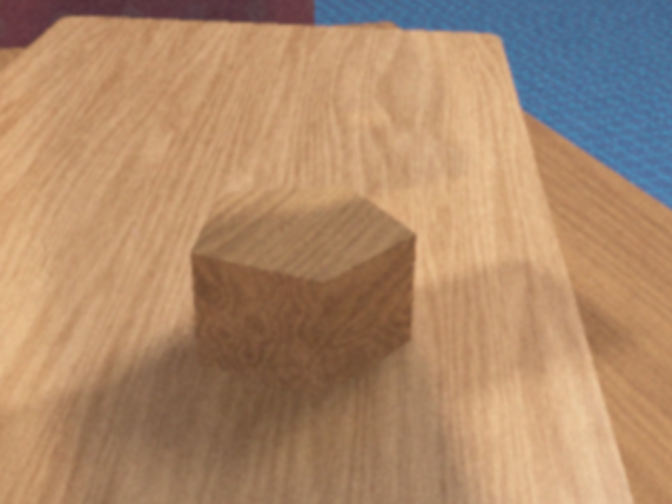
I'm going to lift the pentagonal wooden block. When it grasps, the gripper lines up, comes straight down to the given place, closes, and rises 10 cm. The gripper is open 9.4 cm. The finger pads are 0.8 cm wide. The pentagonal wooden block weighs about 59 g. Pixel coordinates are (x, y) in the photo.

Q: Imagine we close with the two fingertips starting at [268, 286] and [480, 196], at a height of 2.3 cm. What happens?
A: A finger hits the pentagonal wooden block on the way in.
